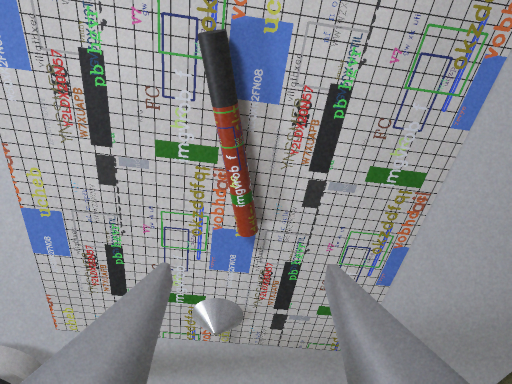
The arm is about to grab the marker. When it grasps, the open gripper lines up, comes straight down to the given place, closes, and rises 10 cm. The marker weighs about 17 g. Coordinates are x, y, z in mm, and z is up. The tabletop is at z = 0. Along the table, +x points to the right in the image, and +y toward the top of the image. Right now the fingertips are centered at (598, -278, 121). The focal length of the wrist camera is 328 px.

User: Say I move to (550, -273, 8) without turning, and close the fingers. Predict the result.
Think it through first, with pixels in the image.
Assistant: Open fingertips: (132, 139) and (220, 141)
Their height above the table: 8 mm
Way in: a finger hits the marker at (223, 138).
Answer: A finger hits the marker on the way in.

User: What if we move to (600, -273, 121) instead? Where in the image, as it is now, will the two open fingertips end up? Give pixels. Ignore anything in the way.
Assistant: (173, 263) and (330, 264)

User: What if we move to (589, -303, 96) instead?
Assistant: (168, 272) and (289, 273)
